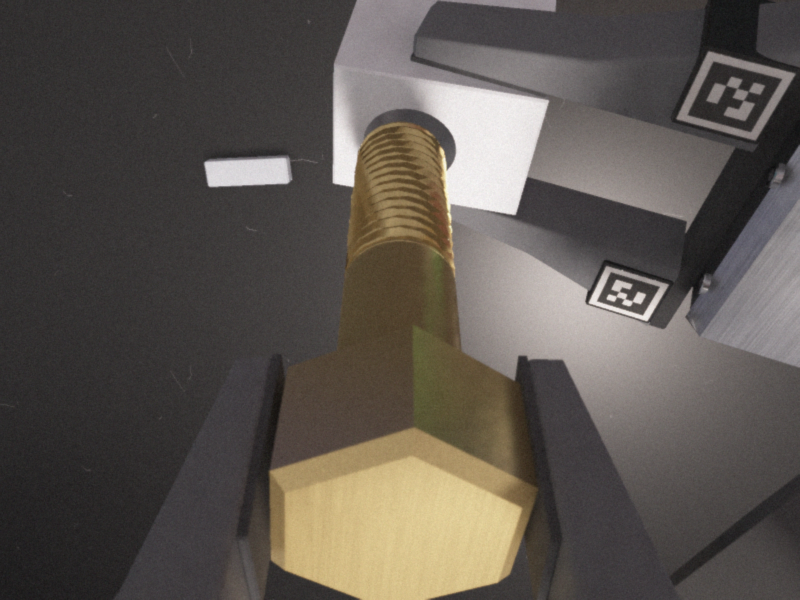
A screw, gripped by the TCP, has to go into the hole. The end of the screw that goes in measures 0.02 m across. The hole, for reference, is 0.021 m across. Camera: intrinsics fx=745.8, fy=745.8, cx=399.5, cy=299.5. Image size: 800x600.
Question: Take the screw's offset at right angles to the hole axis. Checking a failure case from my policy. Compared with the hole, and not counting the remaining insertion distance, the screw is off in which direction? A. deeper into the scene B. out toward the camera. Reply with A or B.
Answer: A
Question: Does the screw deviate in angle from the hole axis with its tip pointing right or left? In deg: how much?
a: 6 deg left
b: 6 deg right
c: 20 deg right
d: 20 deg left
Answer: a
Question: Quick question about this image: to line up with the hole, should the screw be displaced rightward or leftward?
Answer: It should be displaced rightward.
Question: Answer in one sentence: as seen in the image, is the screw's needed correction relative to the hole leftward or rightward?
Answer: Its needed correction is rightward.
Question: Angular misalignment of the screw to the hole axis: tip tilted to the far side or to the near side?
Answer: far side
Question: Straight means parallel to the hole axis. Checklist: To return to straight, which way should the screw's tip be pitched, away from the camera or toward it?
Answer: The tip should be pitched 16° toward the camera.
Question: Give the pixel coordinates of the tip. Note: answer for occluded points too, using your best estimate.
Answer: [400, 160]
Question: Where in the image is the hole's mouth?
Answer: [409, 147]
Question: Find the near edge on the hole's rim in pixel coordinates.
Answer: [418, 110]
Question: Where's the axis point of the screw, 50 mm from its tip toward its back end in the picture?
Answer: [399, 301]
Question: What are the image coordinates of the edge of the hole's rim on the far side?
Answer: [401, 179]
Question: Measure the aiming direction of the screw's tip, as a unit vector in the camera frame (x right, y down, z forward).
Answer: [0.00, -0.62, 0.78]
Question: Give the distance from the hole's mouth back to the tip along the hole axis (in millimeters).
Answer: 3.7 mm
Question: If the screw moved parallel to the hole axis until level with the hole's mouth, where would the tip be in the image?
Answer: [403, 149]
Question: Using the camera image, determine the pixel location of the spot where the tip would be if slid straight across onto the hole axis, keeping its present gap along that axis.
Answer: [407, 158]
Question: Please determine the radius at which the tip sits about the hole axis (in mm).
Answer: 1.7 mm
